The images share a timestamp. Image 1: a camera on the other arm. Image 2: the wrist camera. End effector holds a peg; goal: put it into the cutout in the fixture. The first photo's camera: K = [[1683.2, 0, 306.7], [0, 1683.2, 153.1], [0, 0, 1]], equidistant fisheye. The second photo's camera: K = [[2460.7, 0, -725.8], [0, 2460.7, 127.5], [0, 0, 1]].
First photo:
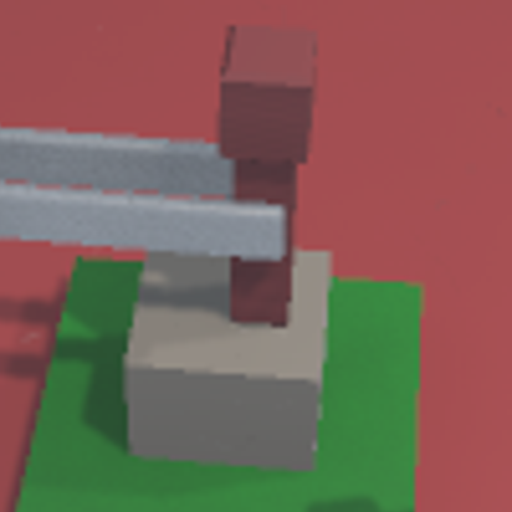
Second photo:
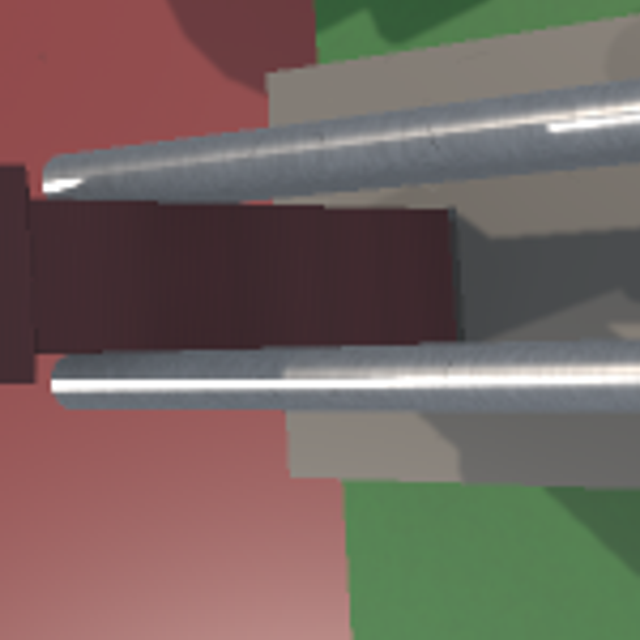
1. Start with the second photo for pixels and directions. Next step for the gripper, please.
It's lined up and straight, so guide it straight in.
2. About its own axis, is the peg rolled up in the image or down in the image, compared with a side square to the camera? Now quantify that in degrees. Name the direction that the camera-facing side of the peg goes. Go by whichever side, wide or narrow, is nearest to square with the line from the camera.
3° up
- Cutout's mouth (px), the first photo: (261, 304)
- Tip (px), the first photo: (261, 303)
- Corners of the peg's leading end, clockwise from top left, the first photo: (236, 281), (292, 285), (287, 326), (230, 321)
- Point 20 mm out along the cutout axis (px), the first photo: (263, 204)
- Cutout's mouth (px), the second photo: (401, 282)
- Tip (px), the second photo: (398, 282)
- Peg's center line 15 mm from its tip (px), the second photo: (210, 280)
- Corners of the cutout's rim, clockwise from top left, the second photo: (341, 217), (456, 207), (465, 351), (349, 354)
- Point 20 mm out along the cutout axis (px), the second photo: (147, 280)
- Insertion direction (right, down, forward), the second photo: [0.91, 0.03, 0.40]
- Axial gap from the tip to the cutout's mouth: 0.2 mm
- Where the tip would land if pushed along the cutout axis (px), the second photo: (400, 282)
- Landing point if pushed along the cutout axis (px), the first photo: (261, 304)
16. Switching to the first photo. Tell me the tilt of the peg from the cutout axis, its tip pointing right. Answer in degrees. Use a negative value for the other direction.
0
